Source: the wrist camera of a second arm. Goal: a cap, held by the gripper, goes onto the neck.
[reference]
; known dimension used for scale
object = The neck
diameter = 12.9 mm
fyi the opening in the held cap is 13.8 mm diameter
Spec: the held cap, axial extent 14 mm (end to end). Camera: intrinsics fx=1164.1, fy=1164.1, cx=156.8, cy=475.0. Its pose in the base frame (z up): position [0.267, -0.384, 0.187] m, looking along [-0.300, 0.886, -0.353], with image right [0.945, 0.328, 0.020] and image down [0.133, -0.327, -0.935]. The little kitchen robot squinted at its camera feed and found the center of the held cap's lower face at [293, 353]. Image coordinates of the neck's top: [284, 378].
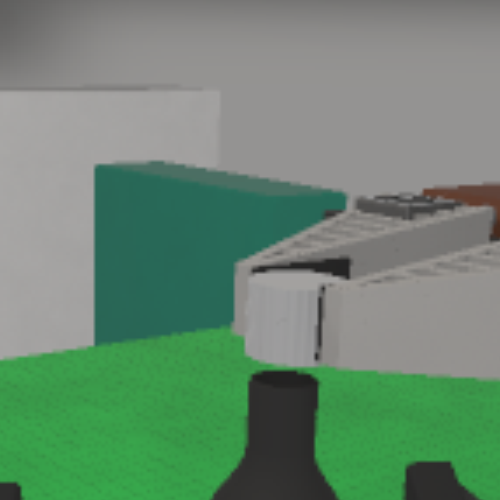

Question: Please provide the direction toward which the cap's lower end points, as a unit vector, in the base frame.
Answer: [-0.01, 0.00, -1.00]
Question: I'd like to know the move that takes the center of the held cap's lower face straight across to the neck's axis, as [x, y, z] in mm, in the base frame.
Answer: [-1.5, 0.3, 0.0]
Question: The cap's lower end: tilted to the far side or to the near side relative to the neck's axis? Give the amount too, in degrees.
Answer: 0°
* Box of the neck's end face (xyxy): [249, 369, 319, 388]
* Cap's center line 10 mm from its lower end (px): [297, 299]
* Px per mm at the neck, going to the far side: 1.5
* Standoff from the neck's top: 5.0 mm
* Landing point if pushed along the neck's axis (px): [292, 380]
